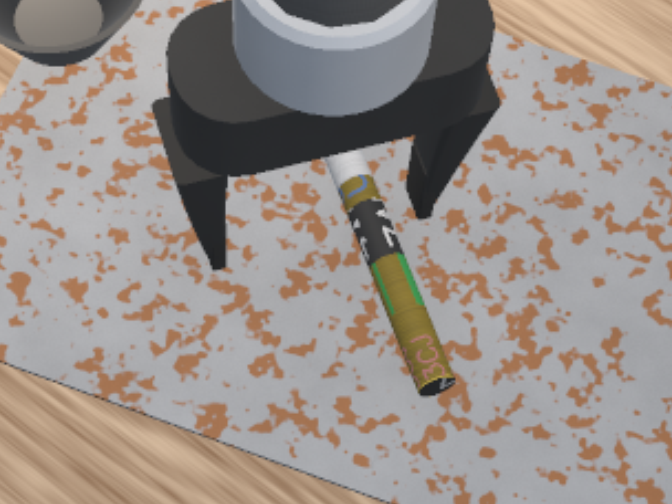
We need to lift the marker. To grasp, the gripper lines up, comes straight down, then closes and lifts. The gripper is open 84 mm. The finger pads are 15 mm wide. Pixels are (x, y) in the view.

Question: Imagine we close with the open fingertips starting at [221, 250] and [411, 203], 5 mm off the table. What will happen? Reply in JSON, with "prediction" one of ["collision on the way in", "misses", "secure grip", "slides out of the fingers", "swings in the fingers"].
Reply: {"prediction": "secure grip"}
